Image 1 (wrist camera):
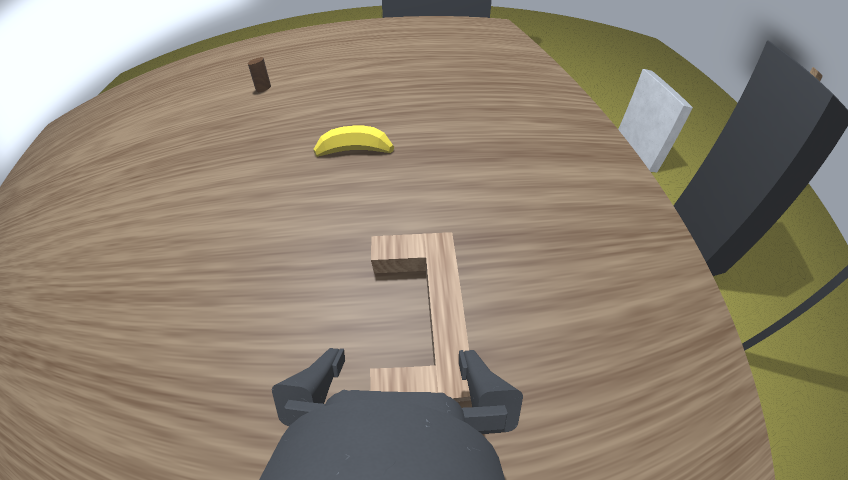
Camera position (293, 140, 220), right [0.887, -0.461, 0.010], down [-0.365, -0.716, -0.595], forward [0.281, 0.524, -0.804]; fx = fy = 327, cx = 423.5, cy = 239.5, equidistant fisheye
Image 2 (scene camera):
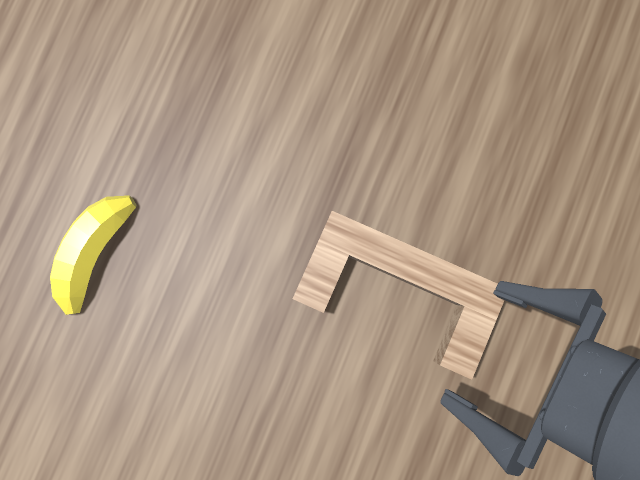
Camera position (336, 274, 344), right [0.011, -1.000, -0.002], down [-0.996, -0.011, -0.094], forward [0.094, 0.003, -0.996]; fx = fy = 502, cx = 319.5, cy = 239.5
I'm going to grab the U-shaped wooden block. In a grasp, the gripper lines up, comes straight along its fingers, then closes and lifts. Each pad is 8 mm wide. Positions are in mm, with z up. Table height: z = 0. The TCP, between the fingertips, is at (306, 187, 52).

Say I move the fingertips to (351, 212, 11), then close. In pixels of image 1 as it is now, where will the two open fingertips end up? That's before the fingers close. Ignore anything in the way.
(403, 314) and (489, 313)

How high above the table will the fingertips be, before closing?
11 mm

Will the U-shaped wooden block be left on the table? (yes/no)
no

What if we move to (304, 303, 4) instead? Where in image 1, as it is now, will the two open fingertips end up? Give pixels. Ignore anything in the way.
(306, 248) and (376, 249)

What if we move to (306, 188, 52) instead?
(344, 353) and (457, 354)

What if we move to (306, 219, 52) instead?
(325, 306) and (430, 308)
